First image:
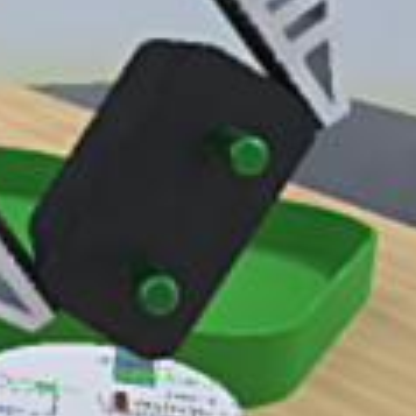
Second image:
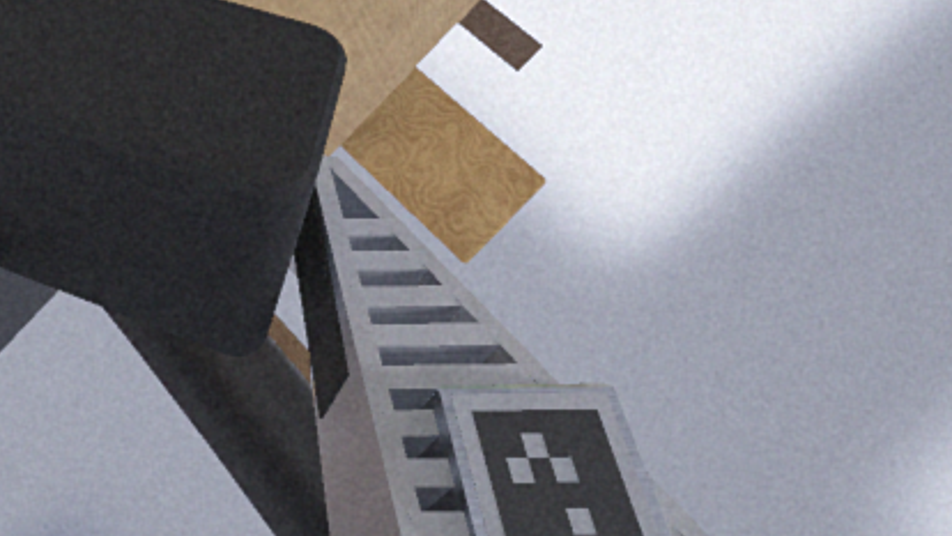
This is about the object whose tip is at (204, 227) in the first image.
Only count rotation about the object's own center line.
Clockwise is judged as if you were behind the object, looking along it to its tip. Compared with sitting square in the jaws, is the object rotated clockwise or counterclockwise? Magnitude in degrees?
Clockwise, 22 degrees

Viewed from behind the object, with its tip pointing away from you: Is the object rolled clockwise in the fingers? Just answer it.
Yes

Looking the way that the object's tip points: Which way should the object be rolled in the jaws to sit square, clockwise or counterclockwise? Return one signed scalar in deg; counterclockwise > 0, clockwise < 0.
22

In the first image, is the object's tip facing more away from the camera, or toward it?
Toward
